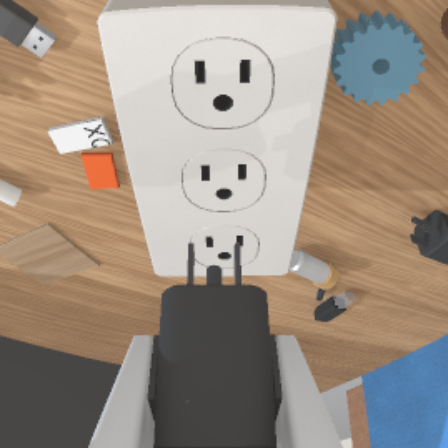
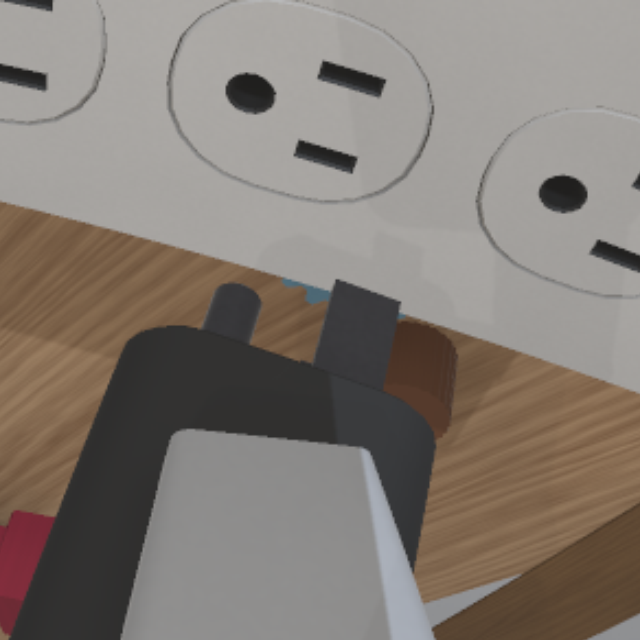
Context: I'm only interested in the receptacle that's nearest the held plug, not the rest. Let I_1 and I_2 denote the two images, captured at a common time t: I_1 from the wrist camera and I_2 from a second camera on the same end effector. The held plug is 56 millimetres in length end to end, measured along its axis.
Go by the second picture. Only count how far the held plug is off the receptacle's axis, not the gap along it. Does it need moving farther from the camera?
Yes.
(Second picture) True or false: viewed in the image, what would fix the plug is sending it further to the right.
False
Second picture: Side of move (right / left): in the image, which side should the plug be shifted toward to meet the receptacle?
Left
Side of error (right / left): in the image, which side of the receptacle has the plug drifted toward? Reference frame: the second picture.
Right
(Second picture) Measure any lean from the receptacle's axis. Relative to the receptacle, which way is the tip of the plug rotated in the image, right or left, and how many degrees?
Right, 2 degrees
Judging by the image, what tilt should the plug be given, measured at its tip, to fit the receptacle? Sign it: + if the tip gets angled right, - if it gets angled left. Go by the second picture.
-2°
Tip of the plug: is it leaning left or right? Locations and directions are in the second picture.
Right.
